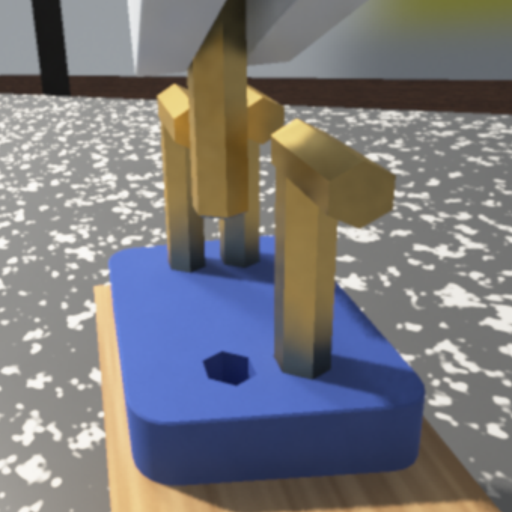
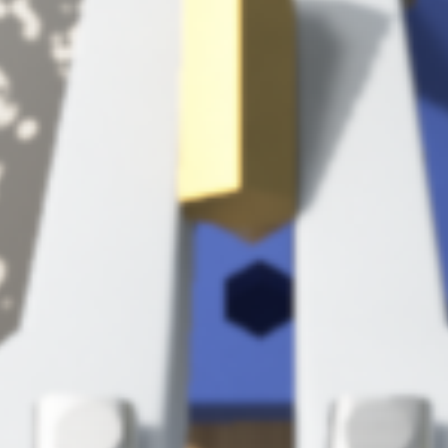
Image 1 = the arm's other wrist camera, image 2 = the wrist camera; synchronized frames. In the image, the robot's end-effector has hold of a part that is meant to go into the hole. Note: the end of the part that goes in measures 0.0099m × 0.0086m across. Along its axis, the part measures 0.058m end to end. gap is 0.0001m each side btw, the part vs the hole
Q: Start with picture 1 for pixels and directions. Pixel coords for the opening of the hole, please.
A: (228, 367)
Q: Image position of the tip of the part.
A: (220, 211)
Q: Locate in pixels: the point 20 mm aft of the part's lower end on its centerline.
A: (217, 99)
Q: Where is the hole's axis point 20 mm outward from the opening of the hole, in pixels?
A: (226, 274)
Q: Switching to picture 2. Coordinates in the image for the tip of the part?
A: (252, 203)
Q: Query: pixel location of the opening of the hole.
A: (259, 298)
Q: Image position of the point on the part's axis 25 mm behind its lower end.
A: (247, 117)
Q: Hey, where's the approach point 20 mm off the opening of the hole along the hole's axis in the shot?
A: (255, 259)
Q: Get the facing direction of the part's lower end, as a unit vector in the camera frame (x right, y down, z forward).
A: [-0.01, 0.42, 0.91]
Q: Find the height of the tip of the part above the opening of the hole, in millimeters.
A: 31
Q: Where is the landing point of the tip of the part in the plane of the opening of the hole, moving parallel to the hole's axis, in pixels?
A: (259, 271)
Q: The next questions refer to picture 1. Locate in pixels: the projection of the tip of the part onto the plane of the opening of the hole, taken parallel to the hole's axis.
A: (223, 356)
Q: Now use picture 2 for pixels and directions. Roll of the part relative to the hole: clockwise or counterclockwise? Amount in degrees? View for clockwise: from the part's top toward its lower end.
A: 0 degrees
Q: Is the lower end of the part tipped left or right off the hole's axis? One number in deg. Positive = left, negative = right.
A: +1
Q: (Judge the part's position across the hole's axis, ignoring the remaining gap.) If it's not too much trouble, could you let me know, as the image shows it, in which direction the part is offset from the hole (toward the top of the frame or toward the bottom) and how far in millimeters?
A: Toward the top of the frame, 3 mm
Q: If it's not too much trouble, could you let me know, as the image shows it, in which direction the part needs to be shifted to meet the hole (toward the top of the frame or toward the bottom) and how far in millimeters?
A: Toward the bottom of the frame, 3 mm
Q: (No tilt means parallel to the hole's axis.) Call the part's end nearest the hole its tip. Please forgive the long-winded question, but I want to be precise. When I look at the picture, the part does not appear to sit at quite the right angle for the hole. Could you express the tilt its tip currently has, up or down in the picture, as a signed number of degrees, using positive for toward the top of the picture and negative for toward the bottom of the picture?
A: -3°
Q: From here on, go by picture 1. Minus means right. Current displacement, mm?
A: 1 mm
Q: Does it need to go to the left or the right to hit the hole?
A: right
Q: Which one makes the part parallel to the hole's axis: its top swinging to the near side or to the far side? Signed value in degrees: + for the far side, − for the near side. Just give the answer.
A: -3
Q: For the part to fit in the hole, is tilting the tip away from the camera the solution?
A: Yes
